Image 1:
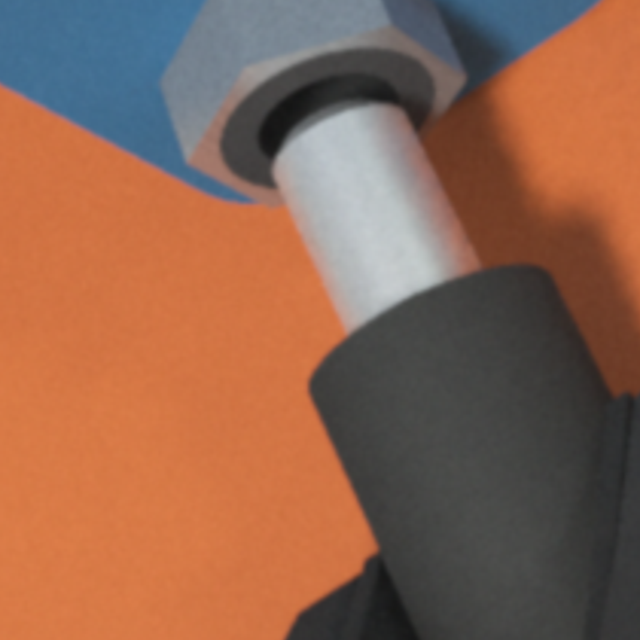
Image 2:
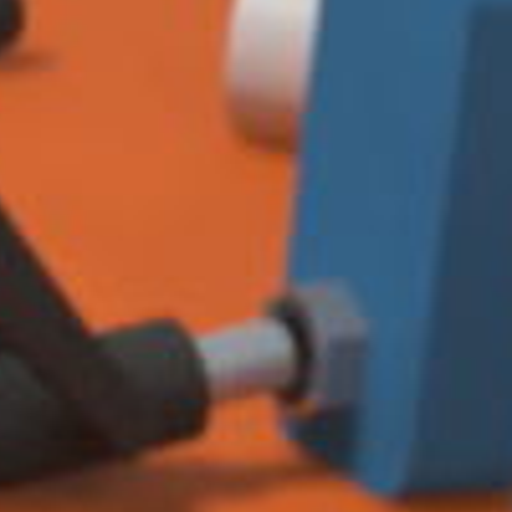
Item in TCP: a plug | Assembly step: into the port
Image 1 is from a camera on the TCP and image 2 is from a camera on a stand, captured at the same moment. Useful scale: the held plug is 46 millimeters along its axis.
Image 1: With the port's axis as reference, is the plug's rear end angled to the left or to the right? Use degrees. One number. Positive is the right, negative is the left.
4
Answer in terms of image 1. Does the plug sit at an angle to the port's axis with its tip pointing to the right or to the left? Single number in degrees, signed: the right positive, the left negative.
-4
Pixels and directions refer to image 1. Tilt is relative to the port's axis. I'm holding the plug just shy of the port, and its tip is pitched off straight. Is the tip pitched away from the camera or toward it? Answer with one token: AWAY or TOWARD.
TOWARD
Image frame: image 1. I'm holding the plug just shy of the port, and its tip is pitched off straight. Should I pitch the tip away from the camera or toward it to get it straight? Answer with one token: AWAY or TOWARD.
AWAY
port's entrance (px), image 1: [329, 120]
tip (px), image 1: [331, 128]
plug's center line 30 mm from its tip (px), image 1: [557, 596]
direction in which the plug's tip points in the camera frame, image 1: [-0.45, -0.81, 0.37]
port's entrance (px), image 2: [290, 352]
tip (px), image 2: [285, 352]
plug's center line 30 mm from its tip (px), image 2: [54, 410]
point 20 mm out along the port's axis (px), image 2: [138, 361]
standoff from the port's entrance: 0.7 mm
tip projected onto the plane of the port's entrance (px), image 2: [290, 351]
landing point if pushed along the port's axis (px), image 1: [328, 119]
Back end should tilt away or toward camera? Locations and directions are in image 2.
toward
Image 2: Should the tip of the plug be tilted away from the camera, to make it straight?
Yes
